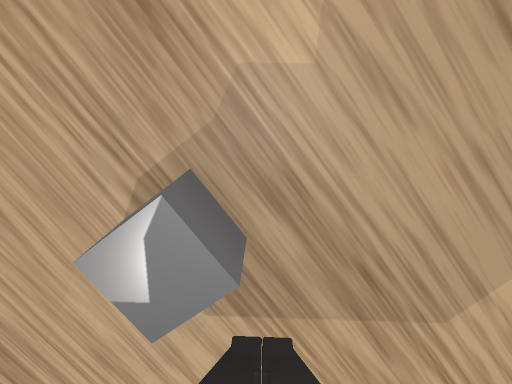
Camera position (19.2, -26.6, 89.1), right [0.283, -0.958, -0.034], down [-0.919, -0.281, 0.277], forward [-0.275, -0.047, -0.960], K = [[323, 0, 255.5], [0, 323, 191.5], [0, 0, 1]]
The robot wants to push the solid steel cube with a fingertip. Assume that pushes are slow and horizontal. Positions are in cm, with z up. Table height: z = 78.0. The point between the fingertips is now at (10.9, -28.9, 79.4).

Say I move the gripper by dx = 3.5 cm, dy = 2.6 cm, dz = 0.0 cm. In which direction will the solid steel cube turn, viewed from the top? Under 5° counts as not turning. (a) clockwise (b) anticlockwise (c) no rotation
b
